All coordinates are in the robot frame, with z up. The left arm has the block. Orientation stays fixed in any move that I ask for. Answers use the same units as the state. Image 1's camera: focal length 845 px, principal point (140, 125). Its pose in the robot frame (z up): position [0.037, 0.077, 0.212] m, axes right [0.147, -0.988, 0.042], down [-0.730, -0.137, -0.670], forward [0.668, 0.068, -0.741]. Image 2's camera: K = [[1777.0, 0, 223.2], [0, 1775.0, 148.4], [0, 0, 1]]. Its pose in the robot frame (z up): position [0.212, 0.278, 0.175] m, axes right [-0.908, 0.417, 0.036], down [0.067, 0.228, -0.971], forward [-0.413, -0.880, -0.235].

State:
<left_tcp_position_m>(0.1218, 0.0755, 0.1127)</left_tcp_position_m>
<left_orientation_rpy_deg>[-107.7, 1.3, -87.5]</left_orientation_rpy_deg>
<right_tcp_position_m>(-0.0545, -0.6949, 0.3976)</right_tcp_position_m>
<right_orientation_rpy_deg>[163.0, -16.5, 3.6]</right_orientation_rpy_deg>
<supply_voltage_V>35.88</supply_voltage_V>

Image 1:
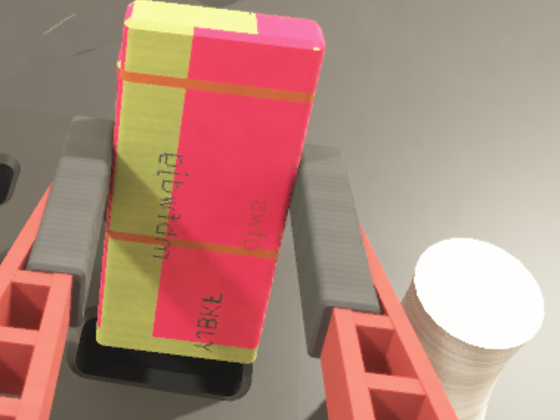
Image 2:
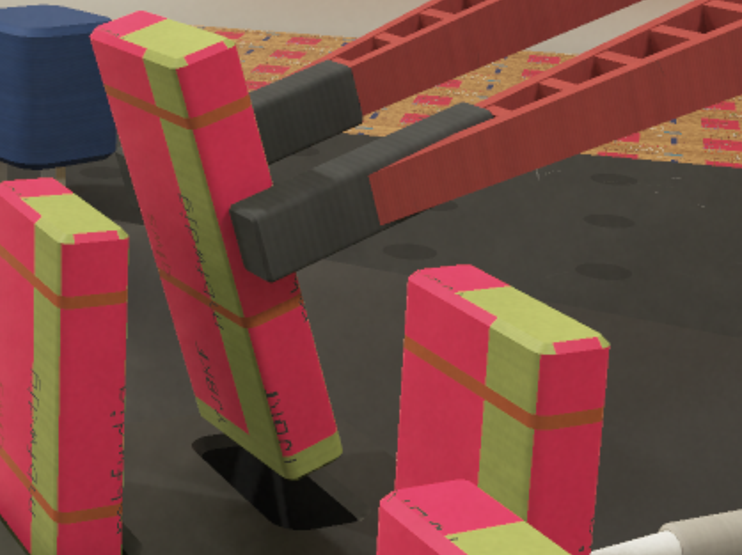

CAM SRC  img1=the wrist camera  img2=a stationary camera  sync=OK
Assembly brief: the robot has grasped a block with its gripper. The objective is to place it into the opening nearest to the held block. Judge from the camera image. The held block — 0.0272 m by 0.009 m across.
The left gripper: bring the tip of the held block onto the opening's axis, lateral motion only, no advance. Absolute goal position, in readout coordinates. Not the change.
(0.1216, 0.0778, 0.1127)
